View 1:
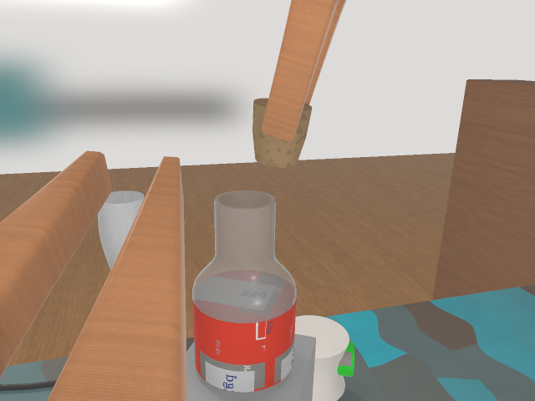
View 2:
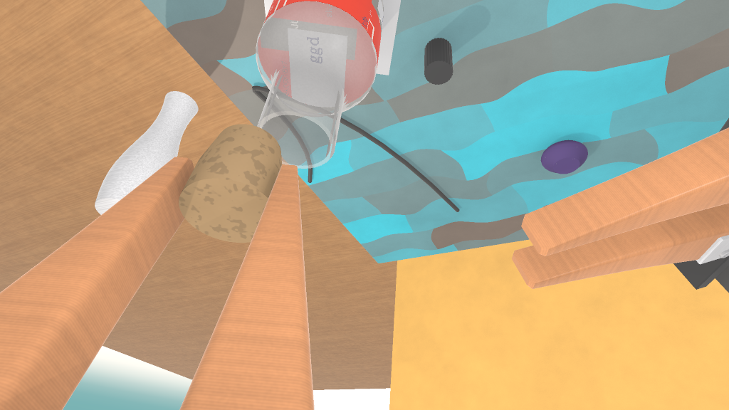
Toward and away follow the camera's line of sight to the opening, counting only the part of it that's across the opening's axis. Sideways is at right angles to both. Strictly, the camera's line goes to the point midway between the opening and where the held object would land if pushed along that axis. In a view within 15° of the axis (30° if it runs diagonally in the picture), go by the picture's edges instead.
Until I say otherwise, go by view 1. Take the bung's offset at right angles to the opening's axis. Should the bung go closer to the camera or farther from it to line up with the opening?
Closer
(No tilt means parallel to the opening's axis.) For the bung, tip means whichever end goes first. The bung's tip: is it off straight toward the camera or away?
Away, by 5°.
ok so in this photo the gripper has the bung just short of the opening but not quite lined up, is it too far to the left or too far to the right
too far to the right
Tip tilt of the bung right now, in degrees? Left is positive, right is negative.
+5°
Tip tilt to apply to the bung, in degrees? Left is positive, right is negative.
-5°
